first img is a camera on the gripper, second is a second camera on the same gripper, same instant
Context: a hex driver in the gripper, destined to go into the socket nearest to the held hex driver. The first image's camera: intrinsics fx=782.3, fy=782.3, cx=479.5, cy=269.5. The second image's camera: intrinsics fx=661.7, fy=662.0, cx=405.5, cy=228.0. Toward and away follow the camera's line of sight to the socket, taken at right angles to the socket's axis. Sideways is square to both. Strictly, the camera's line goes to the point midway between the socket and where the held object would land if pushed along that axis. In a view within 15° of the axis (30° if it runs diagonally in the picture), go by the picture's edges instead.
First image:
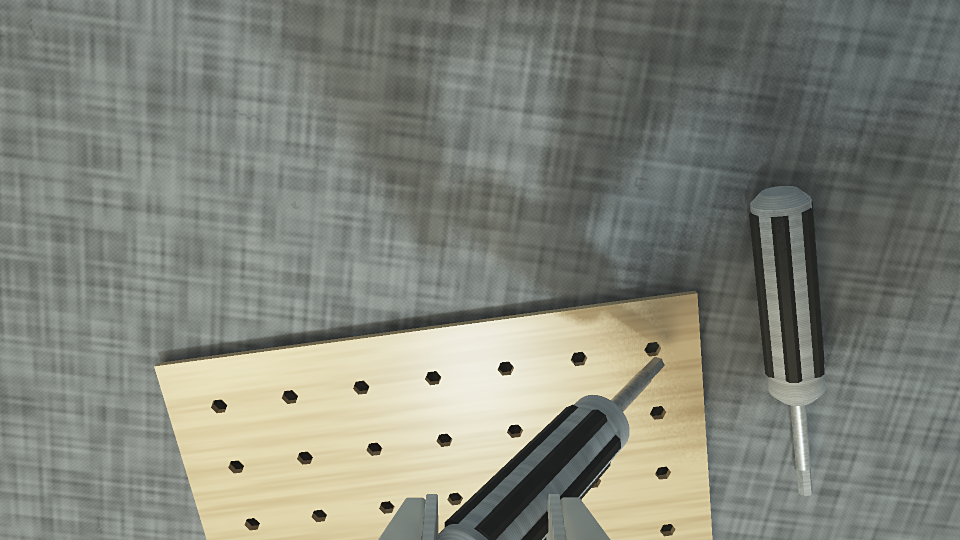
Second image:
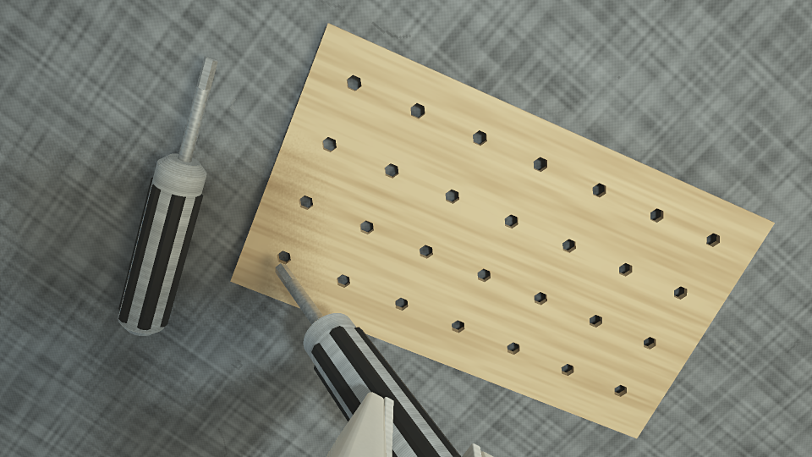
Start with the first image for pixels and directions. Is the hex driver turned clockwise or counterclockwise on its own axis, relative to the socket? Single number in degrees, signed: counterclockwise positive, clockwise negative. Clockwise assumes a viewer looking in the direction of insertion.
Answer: -8

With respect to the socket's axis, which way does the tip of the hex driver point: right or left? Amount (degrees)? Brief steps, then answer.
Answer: Tip at [657, 363]
50 mm back along its center line: [578, 446]
If it were straight, that would be at [703, 454]
The difference has a component of 109.5 px left
At about 4.16 px/mm, that's 109.5 / 4.16 = 26.3 mm
Its tail end leans asin(26.3 / 50) = 32° that way, so its tip points right
Answer: 32° right
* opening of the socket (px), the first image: [652, 349]
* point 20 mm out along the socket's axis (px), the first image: [667, 378]
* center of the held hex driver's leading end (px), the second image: [280, 268]
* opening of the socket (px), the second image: [283, 257]
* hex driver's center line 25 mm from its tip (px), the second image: [310, 310]
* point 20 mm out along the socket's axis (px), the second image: [273, 279]
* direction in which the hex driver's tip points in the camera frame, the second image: [-0.51, -0.49, 0.71]
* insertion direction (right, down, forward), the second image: [0.00, -0.32, 0.95]
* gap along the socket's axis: 9.6 mm
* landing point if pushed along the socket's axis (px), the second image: [285, 258]
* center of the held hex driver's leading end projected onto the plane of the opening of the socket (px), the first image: [651, 349]

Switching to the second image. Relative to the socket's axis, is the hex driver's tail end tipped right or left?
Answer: right
